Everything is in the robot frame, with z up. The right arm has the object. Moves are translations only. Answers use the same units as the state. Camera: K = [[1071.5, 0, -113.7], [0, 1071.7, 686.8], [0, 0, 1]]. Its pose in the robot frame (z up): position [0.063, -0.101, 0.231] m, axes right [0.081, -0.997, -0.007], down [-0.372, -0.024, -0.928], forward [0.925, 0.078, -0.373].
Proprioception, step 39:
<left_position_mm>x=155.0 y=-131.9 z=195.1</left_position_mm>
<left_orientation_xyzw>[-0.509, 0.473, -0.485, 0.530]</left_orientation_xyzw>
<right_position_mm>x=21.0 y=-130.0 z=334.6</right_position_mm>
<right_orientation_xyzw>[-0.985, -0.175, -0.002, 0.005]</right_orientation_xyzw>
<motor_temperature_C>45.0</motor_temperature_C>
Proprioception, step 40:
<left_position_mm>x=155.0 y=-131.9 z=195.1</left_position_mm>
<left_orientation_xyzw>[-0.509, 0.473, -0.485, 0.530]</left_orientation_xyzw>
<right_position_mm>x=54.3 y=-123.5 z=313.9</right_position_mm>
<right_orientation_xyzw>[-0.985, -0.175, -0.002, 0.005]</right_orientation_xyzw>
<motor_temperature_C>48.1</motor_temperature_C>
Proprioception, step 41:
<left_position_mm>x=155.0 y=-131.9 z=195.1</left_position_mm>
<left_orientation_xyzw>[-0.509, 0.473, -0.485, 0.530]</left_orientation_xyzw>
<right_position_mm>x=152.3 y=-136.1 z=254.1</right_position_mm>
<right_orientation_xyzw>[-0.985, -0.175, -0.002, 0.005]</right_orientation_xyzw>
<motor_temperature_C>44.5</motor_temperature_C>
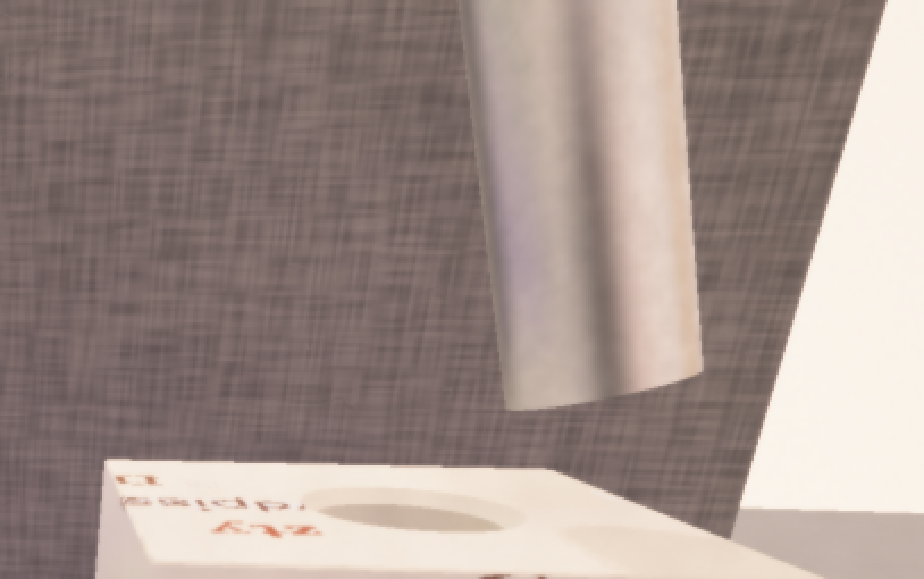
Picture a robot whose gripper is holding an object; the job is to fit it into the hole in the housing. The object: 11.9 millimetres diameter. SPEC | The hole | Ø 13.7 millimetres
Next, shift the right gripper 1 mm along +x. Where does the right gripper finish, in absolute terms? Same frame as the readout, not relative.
x=153.3 y=-136.1 z=254.1
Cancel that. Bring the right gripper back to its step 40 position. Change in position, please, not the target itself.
x=-98.0 y=12.6 z=59.8
